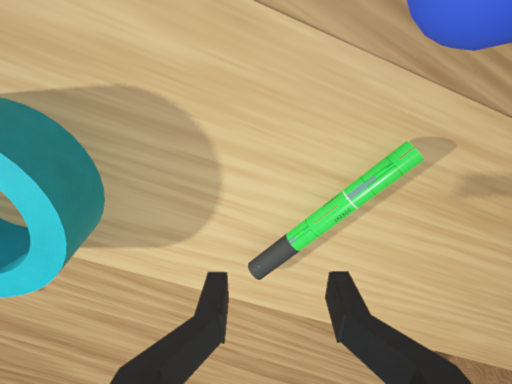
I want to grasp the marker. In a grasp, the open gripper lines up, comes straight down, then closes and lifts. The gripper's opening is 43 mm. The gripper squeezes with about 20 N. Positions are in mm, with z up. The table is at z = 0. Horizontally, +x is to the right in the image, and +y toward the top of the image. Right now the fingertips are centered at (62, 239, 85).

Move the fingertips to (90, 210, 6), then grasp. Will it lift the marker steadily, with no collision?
Yes.

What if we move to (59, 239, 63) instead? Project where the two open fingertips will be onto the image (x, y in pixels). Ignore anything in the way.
(224, 251) and (309, 250)

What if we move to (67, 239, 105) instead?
(236, 325) and (349, 324)
